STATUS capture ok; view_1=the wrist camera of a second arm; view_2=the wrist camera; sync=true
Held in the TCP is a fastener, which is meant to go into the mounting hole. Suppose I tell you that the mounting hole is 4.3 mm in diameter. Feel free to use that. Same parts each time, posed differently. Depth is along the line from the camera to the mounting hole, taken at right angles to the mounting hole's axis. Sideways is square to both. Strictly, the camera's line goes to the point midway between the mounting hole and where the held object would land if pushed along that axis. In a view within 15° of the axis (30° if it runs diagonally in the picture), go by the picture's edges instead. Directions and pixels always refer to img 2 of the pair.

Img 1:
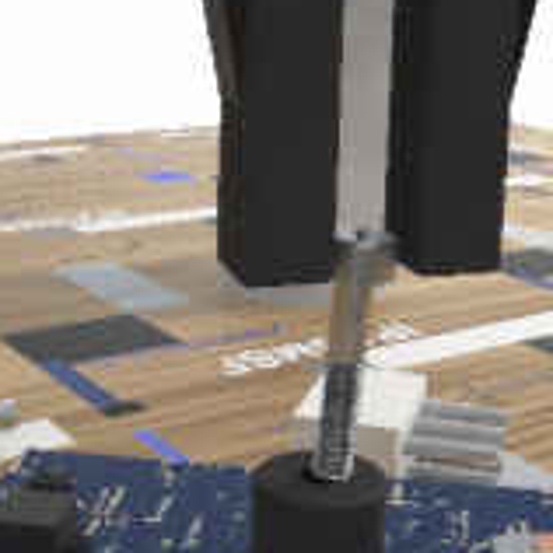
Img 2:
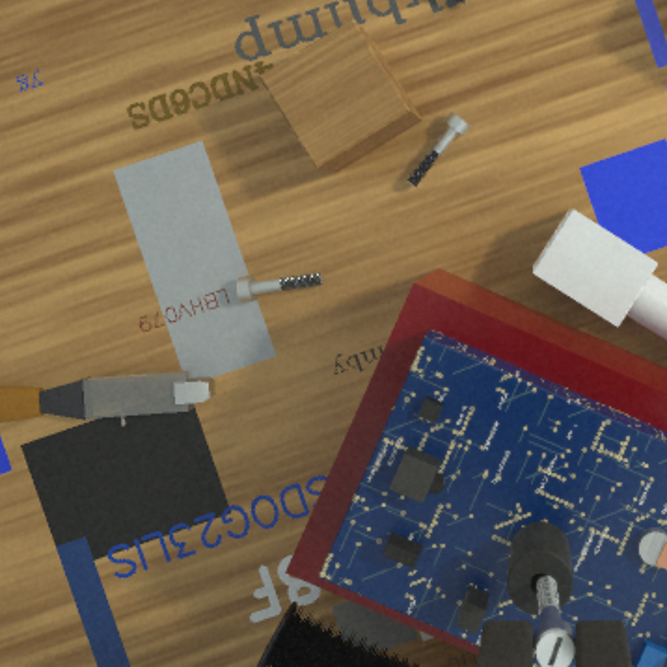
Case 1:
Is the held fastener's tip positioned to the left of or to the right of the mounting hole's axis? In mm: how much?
right, 1.2 mm
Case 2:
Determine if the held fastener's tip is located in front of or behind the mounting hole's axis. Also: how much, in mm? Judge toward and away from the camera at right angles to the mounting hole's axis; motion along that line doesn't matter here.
behind, 0.1 mm
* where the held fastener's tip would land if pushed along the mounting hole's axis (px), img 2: (546, 583)

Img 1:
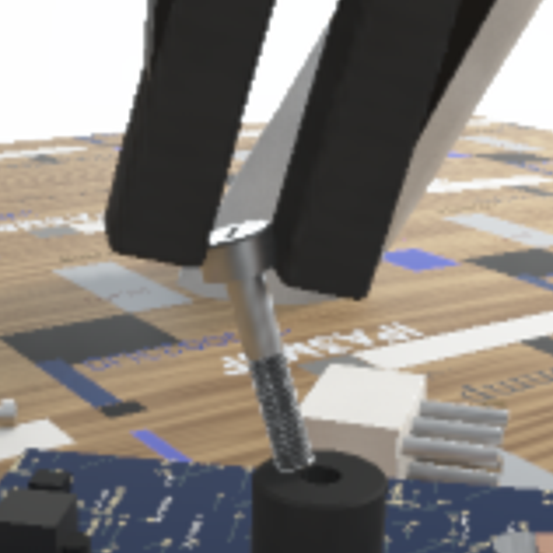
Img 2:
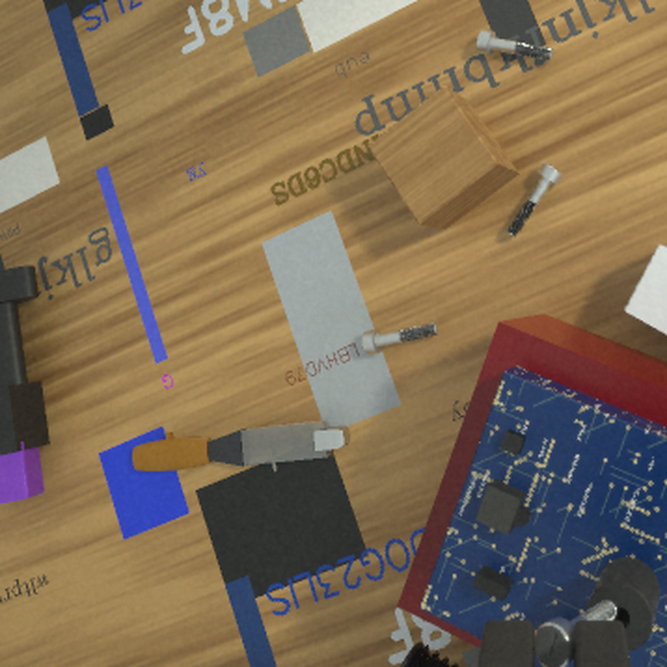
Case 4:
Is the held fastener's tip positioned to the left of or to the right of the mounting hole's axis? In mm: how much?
left, 2.6 mm
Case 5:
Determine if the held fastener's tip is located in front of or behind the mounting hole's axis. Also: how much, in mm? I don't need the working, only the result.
in front, 0.7 mm
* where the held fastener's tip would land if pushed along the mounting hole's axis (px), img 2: (608, 608)

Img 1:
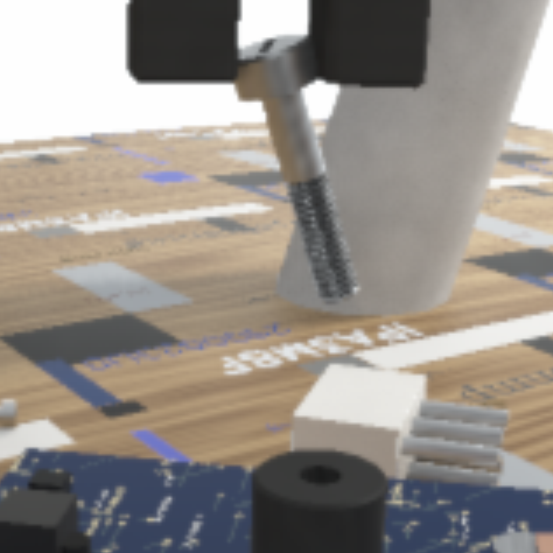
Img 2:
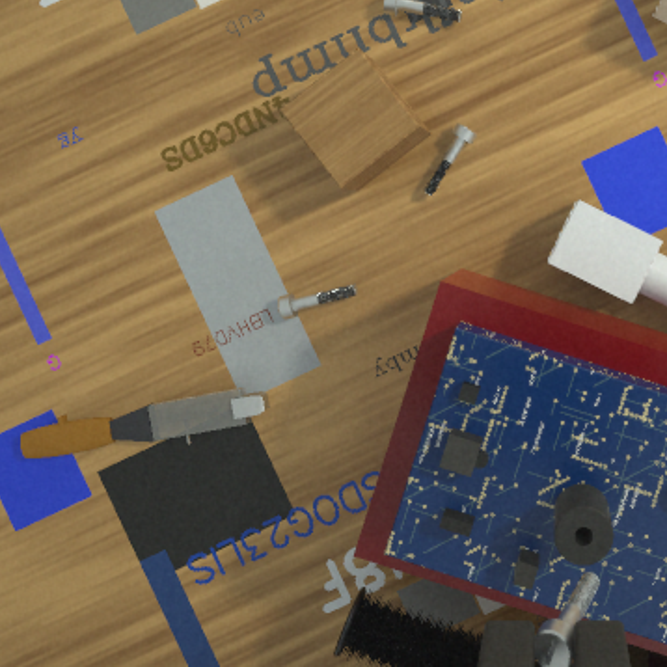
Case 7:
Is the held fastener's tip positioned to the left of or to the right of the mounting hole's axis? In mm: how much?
right, 0.5 mm
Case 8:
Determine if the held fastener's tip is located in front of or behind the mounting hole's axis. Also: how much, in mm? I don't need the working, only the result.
behind, 1.3 mm
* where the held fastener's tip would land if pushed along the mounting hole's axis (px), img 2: (586, 541)
